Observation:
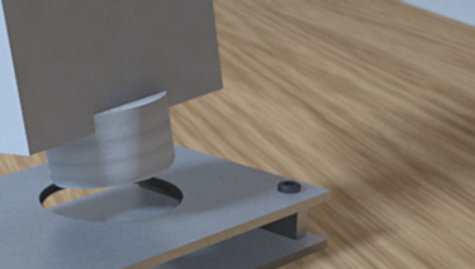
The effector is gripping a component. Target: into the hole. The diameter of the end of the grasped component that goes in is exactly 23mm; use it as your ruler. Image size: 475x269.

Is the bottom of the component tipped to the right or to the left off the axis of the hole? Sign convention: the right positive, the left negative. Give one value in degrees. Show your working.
Bottom at (113, 171)
30 mm back along its center line: (86, 4)
If it were straight, that would be at (111, 4)
The difference has a component of 24.9 px to the left
At about 5.82 px/mm, that's 24.9 / 5.82 = 4.3 mm
Its back end leans asin(4.3 / 30) = 8° that way, so its bottom points to the right
So: 8
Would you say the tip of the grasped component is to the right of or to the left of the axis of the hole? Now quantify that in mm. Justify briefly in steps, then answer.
Bottom at (113, 171), hole at (110, 195)
Gap along the axis ≈ 7.1 mm
Pushed straight in, it lands at (113, 208)
Its miss has a component of 2.6 px to the right
Scale that way ≈ 5.35 px/mm
Offset = 2.6 / 5.35 = 0.5 mm
So: right, 0.5 mm
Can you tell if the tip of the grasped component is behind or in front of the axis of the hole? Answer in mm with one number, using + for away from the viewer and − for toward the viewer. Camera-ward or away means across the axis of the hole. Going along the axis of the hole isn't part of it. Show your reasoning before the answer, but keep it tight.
Bottom at (113, 171), hole at (110, 195)
Gap along the axis ≈ 7.1 mm
Pushed straight in, it lands at (113, 208)
Its miss has a component of 12.6 px toward the viewer
Scale that way ≈ 1.84 px/mm
Offset = 12.6 / 1.84 = 6.8 mm
So: -6.8
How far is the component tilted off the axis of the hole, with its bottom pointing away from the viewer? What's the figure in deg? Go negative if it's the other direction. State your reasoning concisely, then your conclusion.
If it were straight, the component would be seen about 72° from end-on
It's seen about 76° from end-on
Its back end leans 76 - 72 = 4° away from the viewer, so its bottom points toward the viewer
So: -4
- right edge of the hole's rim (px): (179, 194)
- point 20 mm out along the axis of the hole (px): (109, 92)
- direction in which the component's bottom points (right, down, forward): [0.17, 0.94, 0.31]
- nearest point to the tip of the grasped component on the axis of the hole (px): (110, 159)
